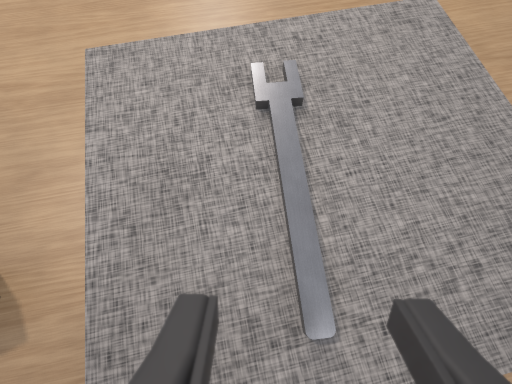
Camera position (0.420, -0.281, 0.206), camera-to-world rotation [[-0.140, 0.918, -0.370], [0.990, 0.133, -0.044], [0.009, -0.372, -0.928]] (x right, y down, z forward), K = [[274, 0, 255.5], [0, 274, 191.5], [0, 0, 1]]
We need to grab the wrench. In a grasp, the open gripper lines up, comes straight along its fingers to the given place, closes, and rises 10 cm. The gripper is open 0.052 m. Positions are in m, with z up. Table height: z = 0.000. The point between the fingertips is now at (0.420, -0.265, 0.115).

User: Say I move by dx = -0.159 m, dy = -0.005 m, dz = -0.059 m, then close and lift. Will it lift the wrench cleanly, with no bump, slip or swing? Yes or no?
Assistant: No
